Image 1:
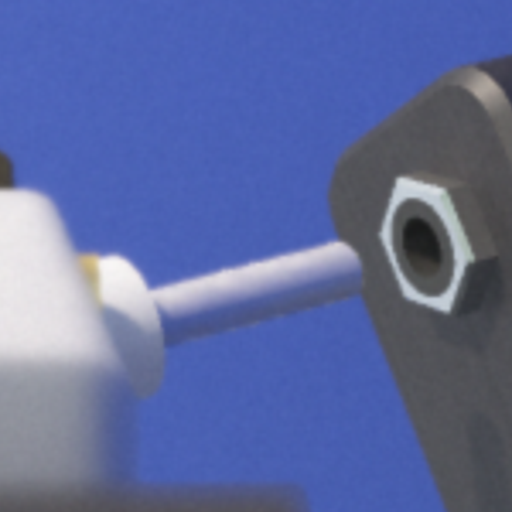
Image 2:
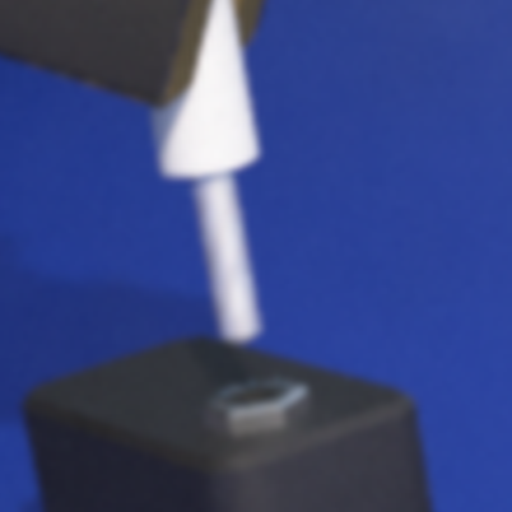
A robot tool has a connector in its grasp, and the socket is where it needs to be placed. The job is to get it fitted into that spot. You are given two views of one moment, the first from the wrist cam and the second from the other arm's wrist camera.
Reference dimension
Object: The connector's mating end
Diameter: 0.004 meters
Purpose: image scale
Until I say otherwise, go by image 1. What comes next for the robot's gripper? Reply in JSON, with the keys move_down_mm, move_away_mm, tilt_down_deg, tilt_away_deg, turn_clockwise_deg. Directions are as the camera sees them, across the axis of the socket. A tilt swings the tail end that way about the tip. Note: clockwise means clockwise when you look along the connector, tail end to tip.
{"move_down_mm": -0.2, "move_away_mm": 0.2, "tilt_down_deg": 0, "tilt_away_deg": 0, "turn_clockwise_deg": 0}
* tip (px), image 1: (352, 268)
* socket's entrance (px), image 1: (422, 247)
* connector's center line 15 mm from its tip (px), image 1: (167, 317)
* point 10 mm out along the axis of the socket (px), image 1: (304, 278)
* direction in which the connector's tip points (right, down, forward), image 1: [0.91, -0.19, 0.37]
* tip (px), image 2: (241, 337)
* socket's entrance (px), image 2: (254, 395)
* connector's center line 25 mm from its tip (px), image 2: (196, 91)
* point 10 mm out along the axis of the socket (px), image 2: (236, 300)
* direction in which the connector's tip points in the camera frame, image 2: [0.17, 0.91, 0.38]
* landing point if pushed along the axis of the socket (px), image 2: (252, 395)
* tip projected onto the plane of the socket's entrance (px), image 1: (424, 249)
